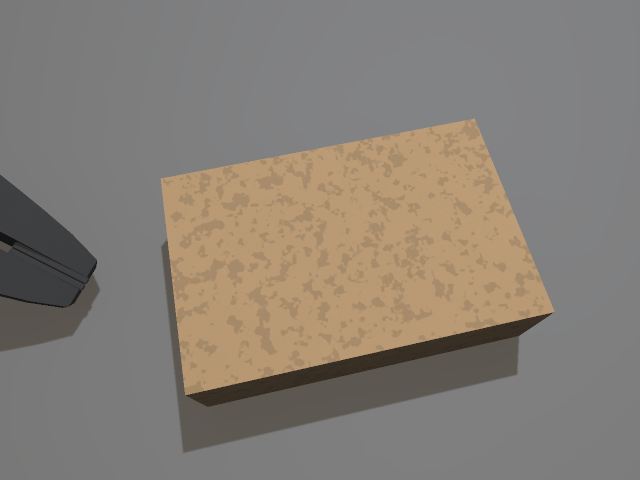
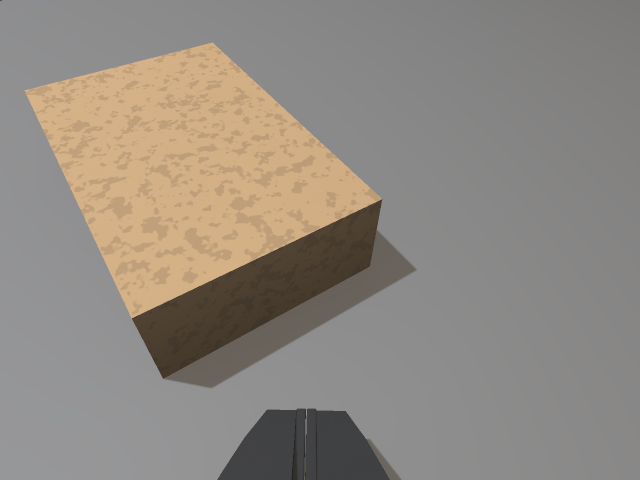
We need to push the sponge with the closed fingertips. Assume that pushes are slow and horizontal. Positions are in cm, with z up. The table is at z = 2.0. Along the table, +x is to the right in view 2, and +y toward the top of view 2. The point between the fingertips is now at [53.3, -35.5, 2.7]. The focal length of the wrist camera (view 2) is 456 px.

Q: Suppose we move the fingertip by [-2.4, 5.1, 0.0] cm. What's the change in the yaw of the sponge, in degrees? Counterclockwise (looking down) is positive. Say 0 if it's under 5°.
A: 0

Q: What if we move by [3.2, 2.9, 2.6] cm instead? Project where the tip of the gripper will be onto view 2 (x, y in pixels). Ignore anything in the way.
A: [449, 266]

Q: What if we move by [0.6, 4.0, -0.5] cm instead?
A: [330, 300]

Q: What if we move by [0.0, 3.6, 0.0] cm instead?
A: [308, 301]
